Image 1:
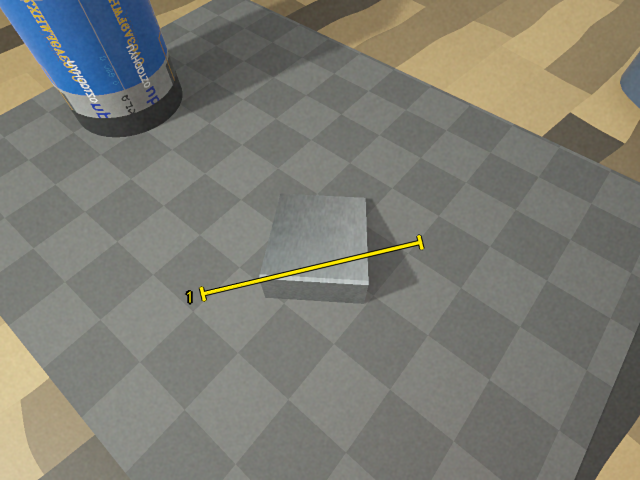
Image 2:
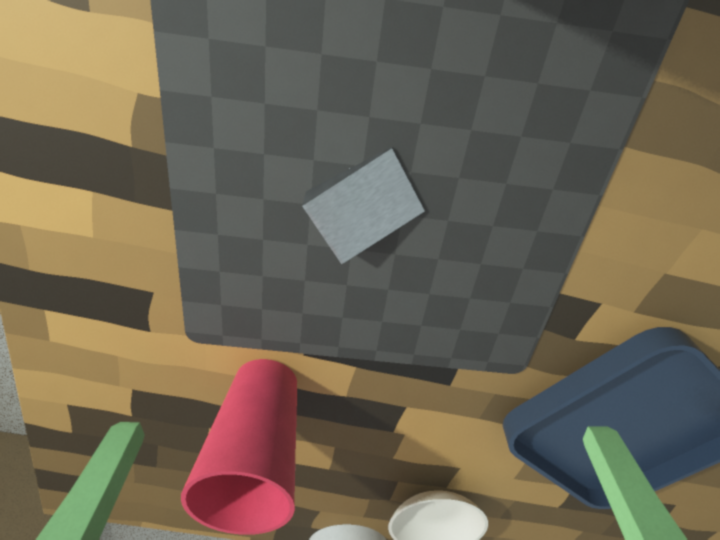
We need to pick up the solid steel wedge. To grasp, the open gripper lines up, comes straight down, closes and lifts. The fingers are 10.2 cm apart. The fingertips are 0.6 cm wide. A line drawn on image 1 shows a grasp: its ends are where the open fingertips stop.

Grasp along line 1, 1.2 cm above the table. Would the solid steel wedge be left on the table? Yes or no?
No
